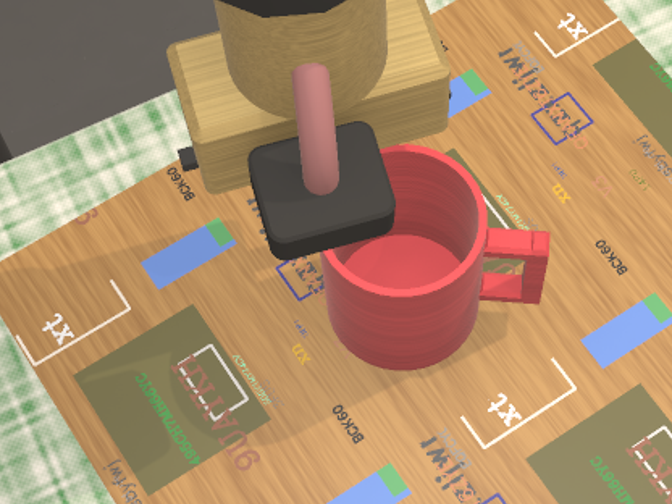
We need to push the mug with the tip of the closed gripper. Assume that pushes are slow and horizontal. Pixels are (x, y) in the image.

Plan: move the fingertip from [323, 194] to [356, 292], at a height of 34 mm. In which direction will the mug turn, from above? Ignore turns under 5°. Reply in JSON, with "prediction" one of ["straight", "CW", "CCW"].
{"prediction": "CCW"}
